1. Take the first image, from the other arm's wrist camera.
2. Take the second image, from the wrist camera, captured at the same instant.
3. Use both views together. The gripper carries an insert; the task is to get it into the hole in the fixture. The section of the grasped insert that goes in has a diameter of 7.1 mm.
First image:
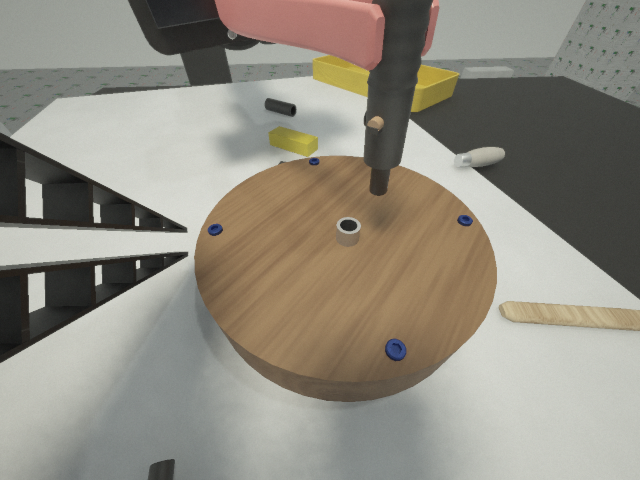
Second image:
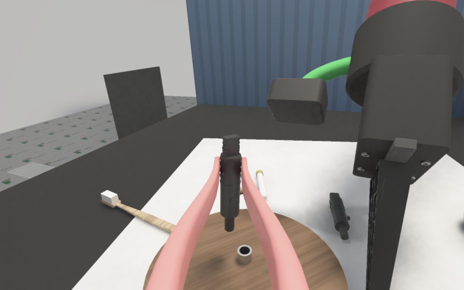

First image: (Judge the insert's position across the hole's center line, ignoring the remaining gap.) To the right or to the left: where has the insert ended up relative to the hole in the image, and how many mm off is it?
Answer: To the right, 10 mm
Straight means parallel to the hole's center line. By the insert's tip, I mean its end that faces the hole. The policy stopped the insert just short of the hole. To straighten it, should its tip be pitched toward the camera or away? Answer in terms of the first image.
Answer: Its tip should be pitched toward the camera.
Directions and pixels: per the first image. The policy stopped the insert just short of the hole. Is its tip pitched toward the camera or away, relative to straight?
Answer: Its tip is pitched away from the camera.
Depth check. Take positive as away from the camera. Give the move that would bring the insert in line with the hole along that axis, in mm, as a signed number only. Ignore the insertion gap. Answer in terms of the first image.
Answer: -4
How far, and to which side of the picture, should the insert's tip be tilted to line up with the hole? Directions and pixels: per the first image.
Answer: 3° to the left
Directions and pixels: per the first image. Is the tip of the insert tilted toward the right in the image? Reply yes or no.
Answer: yes
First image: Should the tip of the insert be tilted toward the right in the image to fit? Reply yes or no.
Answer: no
